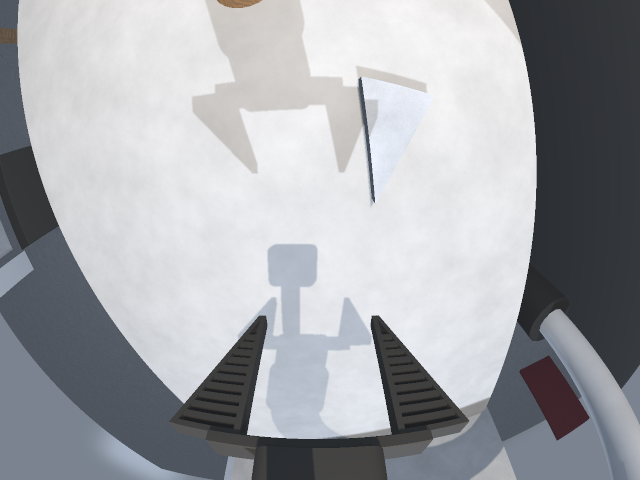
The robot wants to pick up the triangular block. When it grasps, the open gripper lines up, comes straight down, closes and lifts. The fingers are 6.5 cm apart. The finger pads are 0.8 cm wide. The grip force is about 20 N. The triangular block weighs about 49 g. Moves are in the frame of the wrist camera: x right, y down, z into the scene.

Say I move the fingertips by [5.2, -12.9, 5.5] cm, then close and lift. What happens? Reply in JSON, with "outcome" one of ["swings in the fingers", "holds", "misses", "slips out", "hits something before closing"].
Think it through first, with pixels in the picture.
Open fingertips: [342, 145] and [415, 149]
Their height above the table: 0.6 cm
Way in: clear.
The fingers overlap it by 1.1 cm from their tips.
Width at the pads: 3.1 cm
Once gripped, the pads press on it about 15° from head-on.
Weight: about 49 g
Center of mass: [389, 124], 2.0 cm horizontally from the middle of where it's gripped
The pads can hold that.
Answer: {"outcome": "holds"}

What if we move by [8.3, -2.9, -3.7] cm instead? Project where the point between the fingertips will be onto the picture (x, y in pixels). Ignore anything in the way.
[476, 281]

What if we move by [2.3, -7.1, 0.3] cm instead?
[356, 206]
